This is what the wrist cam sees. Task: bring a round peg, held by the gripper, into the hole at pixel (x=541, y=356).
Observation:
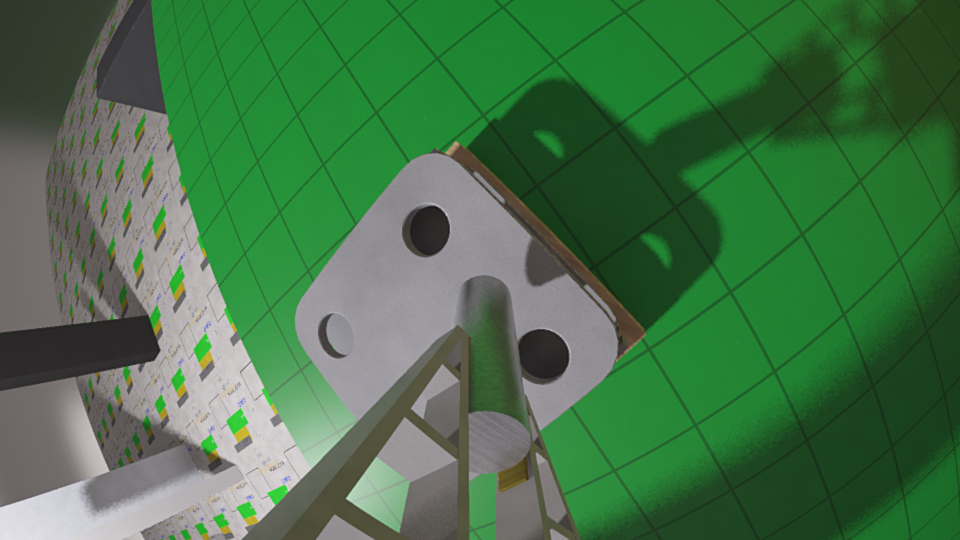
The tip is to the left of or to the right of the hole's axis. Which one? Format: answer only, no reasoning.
Left

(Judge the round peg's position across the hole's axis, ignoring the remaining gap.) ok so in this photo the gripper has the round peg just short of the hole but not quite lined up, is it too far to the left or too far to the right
too far to the left

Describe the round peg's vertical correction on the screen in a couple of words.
Move it down

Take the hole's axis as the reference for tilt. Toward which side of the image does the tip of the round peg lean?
Left

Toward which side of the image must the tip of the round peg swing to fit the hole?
Right

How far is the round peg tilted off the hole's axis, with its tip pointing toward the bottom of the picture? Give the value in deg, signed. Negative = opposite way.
-20

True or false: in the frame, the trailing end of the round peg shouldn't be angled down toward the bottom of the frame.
True
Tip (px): [483, 300]
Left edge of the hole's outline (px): [514, 354]
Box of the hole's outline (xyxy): [514, 329, 569, 383]
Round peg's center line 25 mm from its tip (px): [483, 339]
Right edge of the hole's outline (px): [569, 358]
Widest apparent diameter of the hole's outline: 56 px
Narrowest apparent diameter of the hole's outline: 53 px
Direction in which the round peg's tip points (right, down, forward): [0.00, -0.36, 0.93]
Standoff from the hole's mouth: 15.5 mm
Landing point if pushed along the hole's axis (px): [496, 296]
